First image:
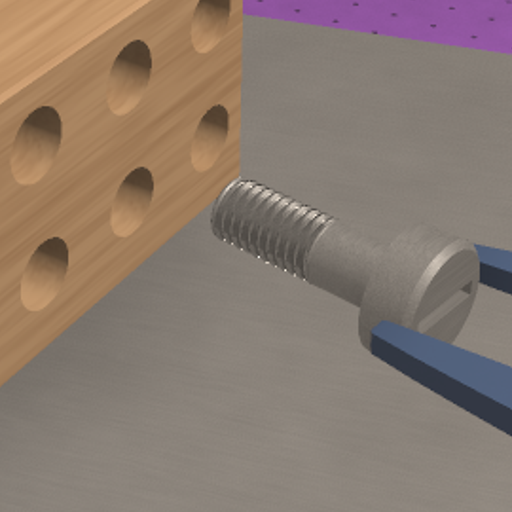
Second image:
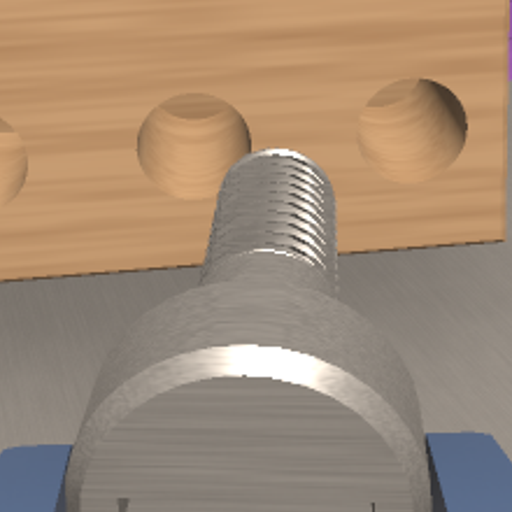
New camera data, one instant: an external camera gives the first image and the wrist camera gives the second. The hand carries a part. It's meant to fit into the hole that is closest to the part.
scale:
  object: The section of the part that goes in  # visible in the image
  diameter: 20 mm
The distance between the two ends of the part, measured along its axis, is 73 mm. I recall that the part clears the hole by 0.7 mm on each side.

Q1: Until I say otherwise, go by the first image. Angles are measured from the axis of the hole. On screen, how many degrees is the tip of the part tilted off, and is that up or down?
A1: 4°, up
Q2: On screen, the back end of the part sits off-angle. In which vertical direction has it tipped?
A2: Down
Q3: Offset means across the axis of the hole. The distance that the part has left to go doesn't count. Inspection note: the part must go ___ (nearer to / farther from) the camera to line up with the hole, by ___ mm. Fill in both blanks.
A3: Nearer to, 10.6 mm
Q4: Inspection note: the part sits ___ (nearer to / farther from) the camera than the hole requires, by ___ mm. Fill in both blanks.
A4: Farther from, 10.6 mm
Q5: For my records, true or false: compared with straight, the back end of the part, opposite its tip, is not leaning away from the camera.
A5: True
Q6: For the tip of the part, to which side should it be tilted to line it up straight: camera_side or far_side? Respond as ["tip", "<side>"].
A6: ["tip", "camera_side"]
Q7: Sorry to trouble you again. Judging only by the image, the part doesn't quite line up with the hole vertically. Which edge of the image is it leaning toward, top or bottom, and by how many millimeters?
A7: Top, 8.7 mm
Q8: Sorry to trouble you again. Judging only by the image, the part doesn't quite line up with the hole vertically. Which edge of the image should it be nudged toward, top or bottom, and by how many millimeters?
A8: Bottom, 8.7 mm
